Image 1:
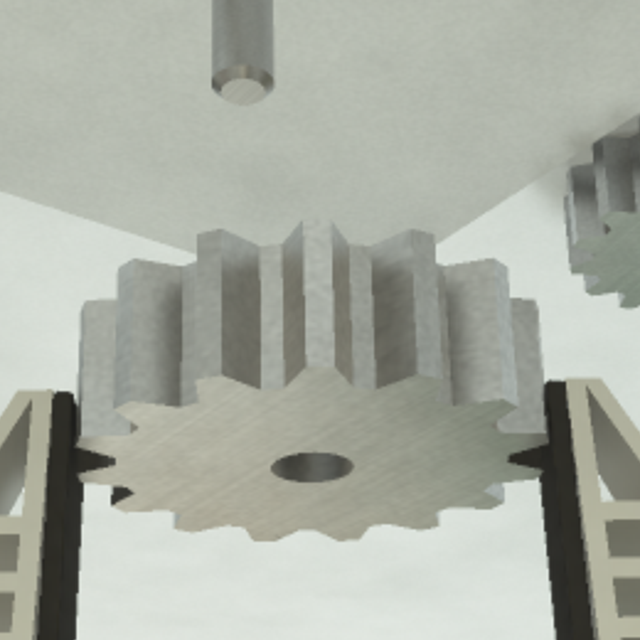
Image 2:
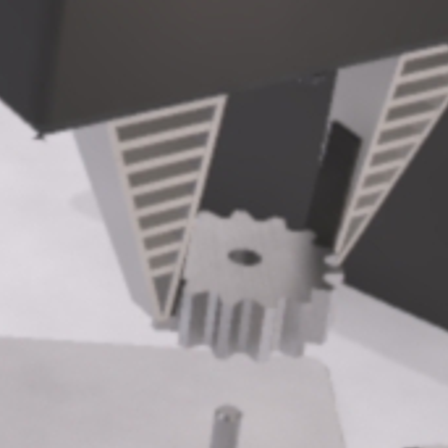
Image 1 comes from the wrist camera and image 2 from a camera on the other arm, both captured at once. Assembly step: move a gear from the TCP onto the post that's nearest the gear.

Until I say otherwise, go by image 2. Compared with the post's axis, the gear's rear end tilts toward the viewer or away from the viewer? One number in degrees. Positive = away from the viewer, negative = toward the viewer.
0.0
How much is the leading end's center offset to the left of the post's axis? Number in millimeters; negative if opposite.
1.1
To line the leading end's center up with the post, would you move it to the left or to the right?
Right
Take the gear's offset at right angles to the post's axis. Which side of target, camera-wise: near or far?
Near.
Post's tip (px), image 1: (243, 92)
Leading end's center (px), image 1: (309, 338)
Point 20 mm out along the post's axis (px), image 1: (244, 284)
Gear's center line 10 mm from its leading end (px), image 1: (311, 449)
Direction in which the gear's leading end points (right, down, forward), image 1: [-0.02, -0.94, 0.35]
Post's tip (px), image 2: (228, 410)
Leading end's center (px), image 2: (237, 310)
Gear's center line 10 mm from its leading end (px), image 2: (244, 264)
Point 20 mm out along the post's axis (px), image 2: (240, 326)
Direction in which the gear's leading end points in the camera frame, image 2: [-0.11, 0.78, 0.62]
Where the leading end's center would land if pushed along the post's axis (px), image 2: (221, 427)
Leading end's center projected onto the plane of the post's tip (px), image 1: (303, 63)
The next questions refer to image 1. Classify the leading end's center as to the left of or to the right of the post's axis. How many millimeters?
5.5 mm right
